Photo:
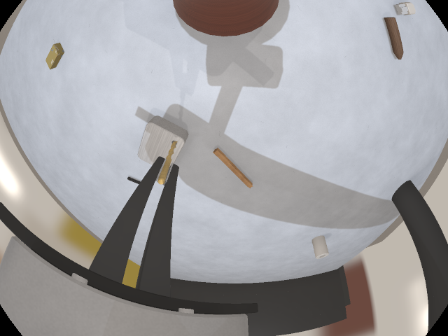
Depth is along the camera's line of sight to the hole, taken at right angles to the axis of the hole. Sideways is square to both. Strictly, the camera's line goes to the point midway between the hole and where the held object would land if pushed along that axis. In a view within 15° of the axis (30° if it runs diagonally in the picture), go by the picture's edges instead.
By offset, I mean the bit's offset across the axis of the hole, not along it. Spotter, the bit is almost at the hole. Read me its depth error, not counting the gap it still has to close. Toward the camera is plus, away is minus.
+5.8 mm
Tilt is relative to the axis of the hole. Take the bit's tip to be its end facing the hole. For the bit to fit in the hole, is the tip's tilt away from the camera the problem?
Yes
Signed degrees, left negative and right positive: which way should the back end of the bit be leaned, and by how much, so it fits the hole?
-3°
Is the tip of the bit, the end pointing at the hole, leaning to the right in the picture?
No
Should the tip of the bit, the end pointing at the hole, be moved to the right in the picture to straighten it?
Yes
